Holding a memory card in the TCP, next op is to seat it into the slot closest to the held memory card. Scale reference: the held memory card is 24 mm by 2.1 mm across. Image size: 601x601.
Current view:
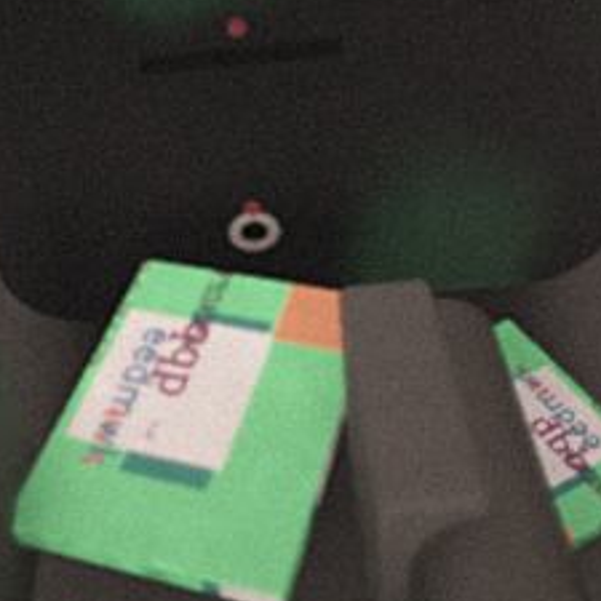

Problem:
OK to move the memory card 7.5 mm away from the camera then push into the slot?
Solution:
No. That move goes the wrong way. Swing the memory card's tail end 21° right, pivoting on its leading end. Shift the memory card 7.5 mm towards the camera. Then slide it straight in.
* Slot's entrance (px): (238, 56)
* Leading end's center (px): (258, 285)
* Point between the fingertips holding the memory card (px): (182, 400)
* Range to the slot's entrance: 13.3 cm
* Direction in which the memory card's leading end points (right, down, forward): [0.33, -0.60, 0.73]
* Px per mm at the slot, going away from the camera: 7.1
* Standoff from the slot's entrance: 31.1 mm
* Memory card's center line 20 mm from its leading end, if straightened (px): (274, 448)
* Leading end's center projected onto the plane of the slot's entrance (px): (240, 108)
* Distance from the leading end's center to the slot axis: 7.5 mm
